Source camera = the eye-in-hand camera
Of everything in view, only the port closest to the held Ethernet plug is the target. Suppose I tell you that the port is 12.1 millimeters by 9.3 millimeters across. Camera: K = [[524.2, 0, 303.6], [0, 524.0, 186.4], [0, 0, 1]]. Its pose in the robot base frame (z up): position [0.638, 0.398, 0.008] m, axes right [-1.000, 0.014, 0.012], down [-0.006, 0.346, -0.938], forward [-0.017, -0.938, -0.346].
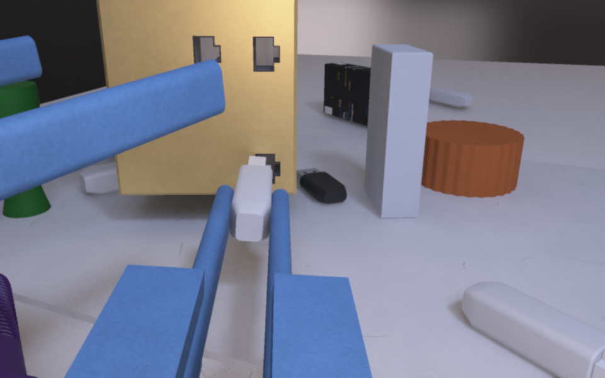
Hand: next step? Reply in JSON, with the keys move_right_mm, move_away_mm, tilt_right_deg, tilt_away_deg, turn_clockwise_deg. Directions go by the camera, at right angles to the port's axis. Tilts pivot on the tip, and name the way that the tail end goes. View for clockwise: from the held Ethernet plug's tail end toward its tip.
{"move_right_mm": 3.3, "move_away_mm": -0.2, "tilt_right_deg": 0, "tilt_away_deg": 0, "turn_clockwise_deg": -5}

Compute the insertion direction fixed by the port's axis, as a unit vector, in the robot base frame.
[0.03, -1.00, 0.00]

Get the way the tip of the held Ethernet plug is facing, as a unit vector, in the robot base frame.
[0.03, -1.00, 0.00]

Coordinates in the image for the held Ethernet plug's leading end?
x=256, y=170

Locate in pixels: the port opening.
x=265, y=169

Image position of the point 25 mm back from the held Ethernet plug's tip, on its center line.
x=254, y=192

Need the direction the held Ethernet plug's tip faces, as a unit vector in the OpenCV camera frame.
[-0.04, -0.35, 0.94]

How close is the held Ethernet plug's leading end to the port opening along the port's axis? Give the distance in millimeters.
1.8 mm

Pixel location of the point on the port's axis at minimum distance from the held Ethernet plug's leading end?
x=265, y=170

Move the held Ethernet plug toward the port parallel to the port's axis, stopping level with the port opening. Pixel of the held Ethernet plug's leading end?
x=257, y=168

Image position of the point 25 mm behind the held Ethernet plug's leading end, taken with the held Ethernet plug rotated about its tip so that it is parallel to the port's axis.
x=254, y=192

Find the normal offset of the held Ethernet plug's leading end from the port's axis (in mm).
3.3
